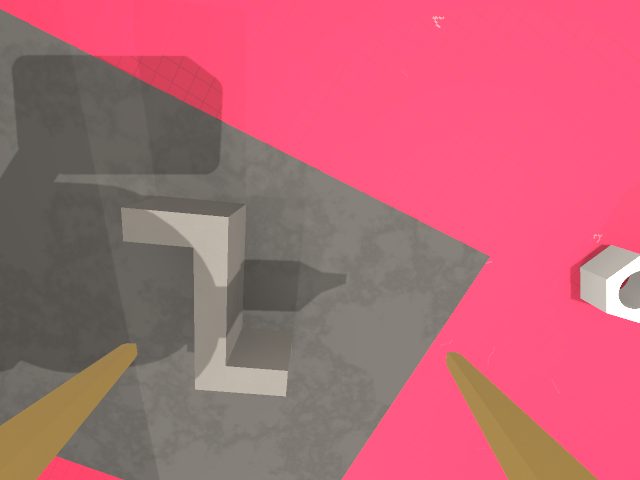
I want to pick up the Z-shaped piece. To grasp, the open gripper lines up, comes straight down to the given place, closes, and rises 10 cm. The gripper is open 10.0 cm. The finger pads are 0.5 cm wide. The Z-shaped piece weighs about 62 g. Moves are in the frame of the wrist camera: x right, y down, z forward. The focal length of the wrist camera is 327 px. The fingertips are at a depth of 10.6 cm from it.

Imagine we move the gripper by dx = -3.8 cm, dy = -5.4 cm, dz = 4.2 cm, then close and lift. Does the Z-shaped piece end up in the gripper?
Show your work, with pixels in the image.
Open fingertips: (103, 198) and (325, 205)
Their height above the table: 1.7 cm
Way in: clear.
The fingers overlap it by 1.6 cm from their tips.
They meet a corner or a slope.
That's too steep for friction to hold.
Answer: No

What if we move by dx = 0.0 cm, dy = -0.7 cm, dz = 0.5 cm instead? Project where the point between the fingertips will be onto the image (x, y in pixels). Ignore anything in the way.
(293, 328)

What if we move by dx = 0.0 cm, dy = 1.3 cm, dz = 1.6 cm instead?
(297, 373)
